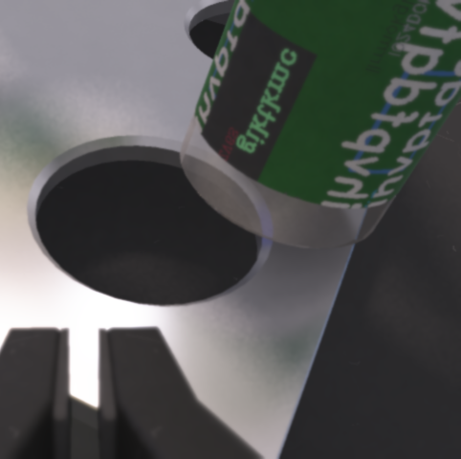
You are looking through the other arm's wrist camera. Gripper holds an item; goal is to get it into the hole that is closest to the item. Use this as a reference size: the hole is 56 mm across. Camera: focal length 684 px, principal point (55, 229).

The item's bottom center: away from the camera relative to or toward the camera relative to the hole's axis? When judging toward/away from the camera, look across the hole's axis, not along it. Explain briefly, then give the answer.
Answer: Bottom at (274, 185), hole at (149, 210)
Gap along the axis ≈ 7.5 mm
Pushed straight in, it lands at (266, 207)
Its miss has a component of 31.2 px away from the camera
Scale that way ≈ 2.7 px/mm
Offset = 31.2 / 2.7 = 11.6 mm
Answer: away

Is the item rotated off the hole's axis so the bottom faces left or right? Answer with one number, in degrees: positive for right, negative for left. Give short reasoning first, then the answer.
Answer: Bottom at (274, 185)
30 mm back along its center line: (330, 74)
If it were straight, that would be at (312, 77)
The difference has a component of 17.5 px right
At about 4.96 px/mm, that's 17.5 / 4.96 = 3.5 mm
Its back end leans asin(3.5 / 30) = 7° that way, so its bottom points left
Answer: -7

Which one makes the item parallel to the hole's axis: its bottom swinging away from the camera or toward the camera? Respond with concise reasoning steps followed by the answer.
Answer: Bottom at (274, 185)
30 mm back along its center line: (330, 74)
If it were straight, that would be at (312, 77)
The difference has a component of 8.8 px away from the camera
At about 2.45 px/mm, that's 8.8 / 2.45 = 3.6 mm
Its back end leans asin(3.6 / 30) = 7° that way, so its bottom points toward the camera
Answer: away

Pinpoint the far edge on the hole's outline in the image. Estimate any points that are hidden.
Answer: (172, 144)

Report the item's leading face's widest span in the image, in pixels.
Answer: 190 px

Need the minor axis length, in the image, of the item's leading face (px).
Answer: 96 px

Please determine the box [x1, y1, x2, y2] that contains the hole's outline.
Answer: [36, 140, 264, 298]

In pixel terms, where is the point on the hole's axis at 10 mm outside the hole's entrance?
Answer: (154, 179)

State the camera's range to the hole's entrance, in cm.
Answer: 16.9 cm

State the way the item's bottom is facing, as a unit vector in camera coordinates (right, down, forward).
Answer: [-0.19, 0.74, 0.64]
